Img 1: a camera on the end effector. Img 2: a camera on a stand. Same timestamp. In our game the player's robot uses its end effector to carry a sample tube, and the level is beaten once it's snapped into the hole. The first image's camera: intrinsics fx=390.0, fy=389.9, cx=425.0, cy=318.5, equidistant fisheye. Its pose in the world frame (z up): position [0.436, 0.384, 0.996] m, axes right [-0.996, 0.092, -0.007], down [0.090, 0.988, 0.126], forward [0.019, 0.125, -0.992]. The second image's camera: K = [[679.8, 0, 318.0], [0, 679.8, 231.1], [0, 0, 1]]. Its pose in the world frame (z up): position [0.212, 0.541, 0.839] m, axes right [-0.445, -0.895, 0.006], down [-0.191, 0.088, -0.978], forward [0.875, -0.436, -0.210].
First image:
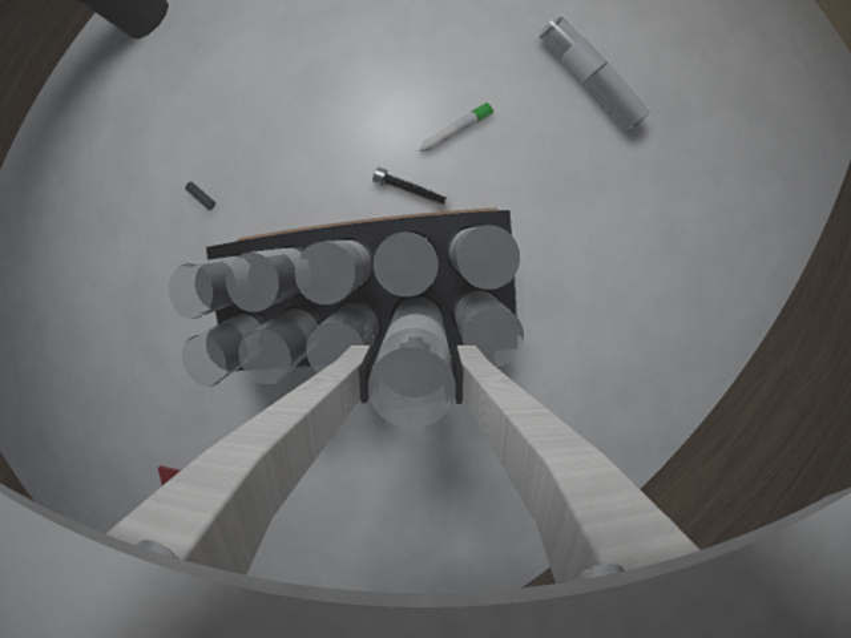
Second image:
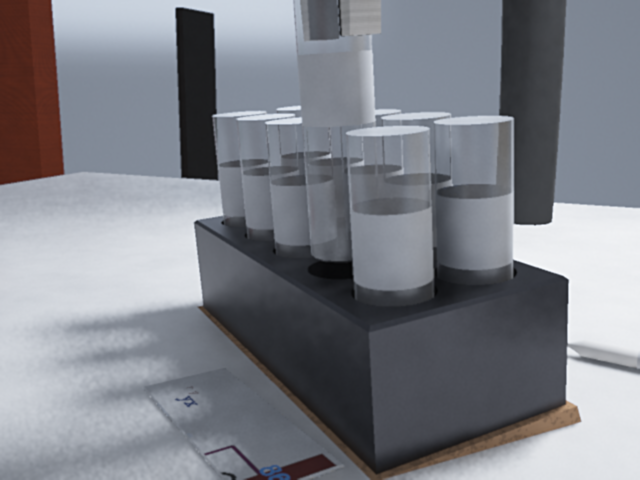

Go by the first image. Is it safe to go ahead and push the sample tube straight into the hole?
Yes. It's lined up and straight, so guide it straight in.
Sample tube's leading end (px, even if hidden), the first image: (417, 320)
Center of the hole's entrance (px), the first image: (416, 319)
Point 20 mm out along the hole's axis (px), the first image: (415, 326)
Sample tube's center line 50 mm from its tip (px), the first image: (415, 343)
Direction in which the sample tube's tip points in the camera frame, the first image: [0.00, -0.21, 0.98]
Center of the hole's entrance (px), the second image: (345, 267)
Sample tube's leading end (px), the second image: (346, 253)
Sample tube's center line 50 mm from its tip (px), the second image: (338, 128)
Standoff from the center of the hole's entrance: 6.1 mm
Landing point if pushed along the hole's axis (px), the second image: (347, 267)
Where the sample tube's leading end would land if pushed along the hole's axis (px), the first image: (418, 318)
